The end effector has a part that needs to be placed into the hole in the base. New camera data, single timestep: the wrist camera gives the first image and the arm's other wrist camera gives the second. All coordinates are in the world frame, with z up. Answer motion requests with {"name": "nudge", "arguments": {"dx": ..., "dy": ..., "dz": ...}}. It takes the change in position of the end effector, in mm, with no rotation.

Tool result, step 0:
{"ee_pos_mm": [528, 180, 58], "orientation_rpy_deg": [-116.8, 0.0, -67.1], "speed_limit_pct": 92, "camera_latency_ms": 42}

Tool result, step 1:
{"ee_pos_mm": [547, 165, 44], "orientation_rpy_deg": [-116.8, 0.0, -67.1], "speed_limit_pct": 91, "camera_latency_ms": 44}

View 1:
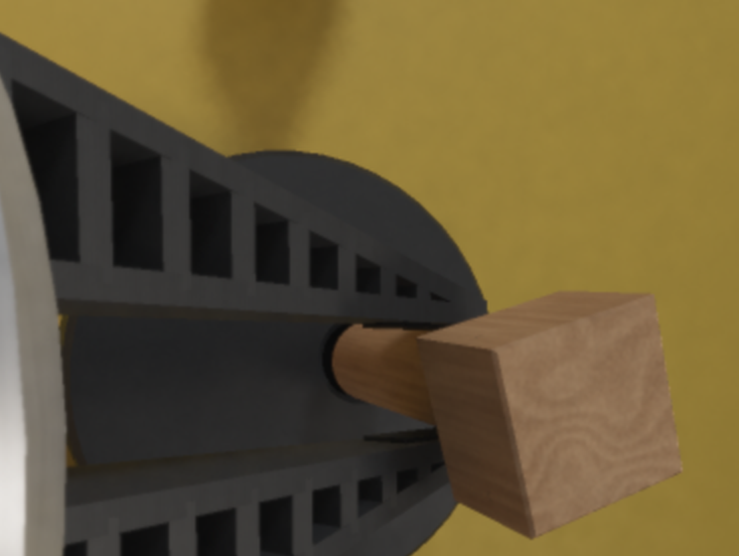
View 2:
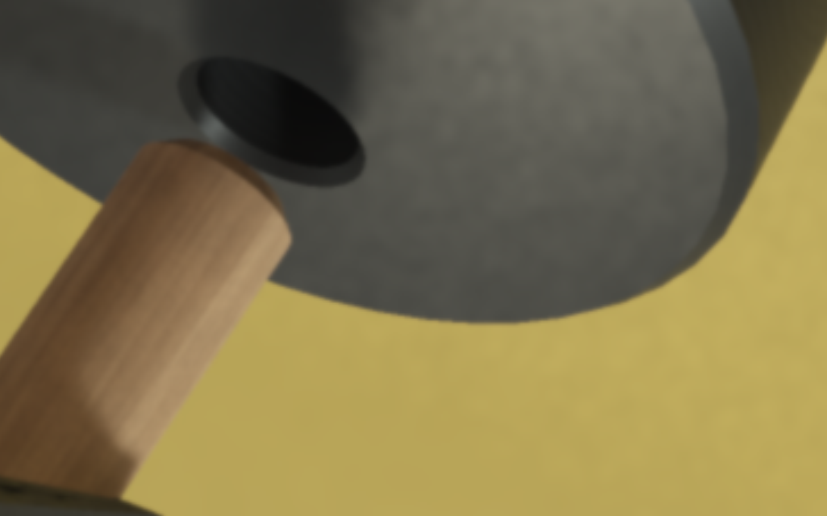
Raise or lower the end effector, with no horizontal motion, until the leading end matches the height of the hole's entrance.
{"name": "nudge", "arguments": {"dx": 0, "dy": 0, "dz": -7}}
